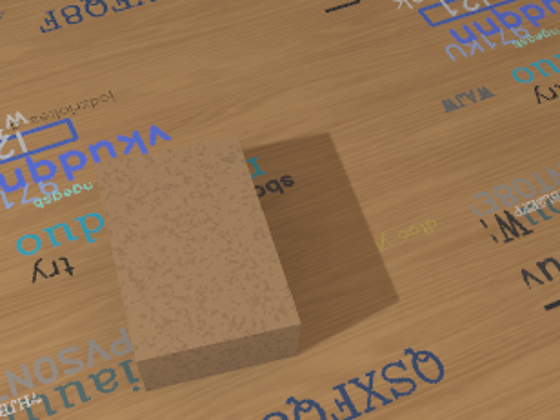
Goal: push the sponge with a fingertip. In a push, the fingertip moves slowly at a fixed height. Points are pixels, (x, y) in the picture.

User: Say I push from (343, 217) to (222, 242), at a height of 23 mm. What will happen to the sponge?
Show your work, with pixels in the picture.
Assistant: In the picture, it goes mostly left.
The center of mass is at (193, 258). Projected to the push's height, it's at (192, 248).
The push's line passes through the center of mass.
Pushing left, through the center of mass, slides it with almost no turn.
Answer: It slides along with almost no turn.
